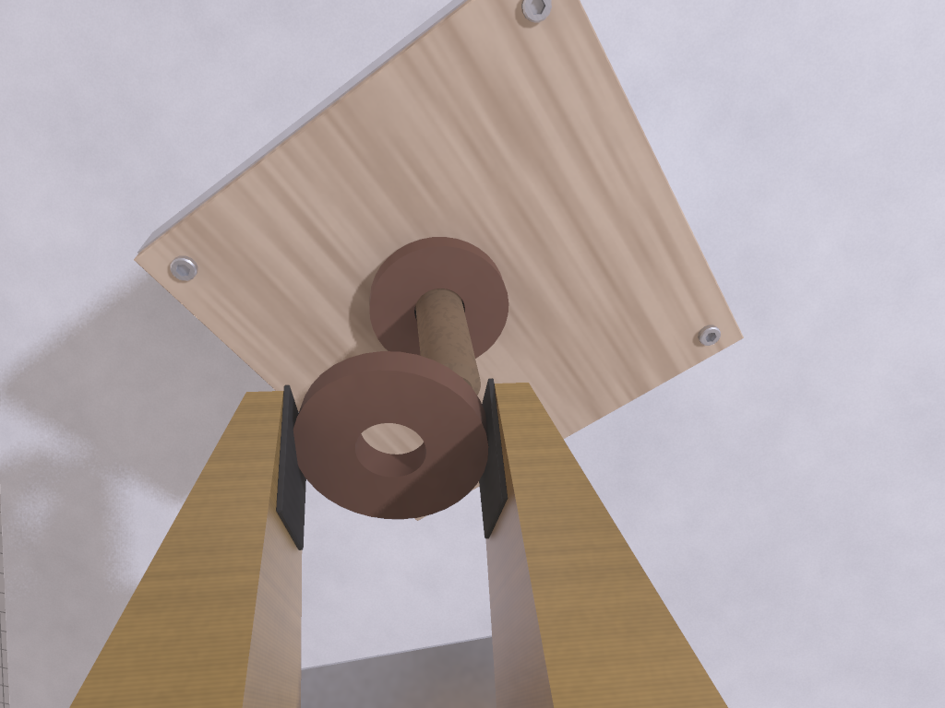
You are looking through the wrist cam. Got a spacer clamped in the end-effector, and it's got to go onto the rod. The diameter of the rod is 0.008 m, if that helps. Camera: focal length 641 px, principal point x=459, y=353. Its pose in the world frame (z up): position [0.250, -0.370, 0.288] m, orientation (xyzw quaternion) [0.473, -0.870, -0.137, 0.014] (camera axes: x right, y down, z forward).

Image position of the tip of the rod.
x=453, y=391
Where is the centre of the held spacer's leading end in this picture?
x=394, y=428
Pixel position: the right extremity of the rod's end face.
x=472, y=389
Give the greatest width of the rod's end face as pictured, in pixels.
39 px
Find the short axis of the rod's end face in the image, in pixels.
31 px
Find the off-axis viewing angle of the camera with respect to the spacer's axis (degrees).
40 deg
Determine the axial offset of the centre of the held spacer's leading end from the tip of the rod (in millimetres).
8.0 mm
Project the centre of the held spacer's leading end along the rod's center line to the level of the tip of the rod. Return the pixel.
x=392, y=391
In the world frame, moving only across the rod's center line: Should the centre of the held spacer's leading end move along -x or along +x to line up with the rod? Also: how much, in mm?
-x, 4.9 mm
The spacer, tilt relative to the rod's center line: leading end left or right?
Right
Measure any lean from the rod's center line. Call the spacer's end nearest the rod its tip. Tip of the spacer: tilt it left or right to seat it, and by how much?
Left by 7°
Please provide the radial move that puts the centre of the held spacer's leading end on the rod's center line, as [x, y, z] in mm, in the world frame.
[-4.9, -6.5, -1.9]
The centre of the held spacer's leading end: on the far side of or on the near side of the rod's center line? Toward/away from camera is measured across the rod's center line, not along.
Near side
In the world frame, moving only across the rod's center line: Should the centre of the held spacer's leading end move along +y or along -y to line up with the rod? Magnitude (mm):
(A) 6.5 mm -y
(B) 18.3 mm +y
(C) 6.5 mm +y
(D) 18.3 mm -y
A
